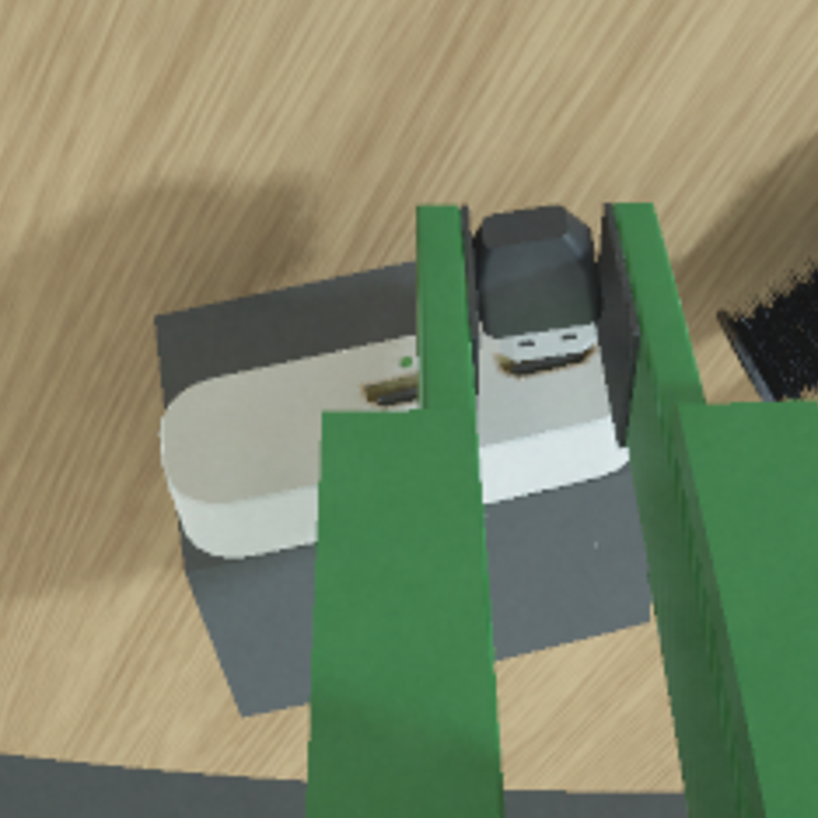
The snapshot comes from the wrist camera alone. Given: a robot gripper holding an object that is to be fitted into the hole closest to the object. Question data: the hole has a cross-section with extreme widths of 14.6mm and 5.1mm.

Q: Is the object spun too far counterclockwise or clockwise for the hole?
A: Clockwise

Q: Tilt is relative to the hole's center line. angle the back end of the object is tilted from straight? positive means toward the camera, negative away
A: +7°

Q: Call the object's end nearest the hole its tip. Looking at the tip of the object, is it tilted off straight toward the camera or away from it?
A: Away

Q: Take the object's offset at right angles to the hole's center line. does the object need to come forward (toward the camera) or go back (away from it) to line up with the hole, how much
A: back, 5 mm

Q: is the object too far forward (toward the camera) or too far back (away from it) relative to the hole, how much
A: too far forward, 5 mm

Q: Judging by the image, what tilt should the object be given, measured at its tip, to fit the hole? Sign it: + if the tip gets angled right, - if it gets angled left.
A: -6°

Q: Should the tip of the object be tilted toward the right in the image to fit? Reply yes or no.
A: no
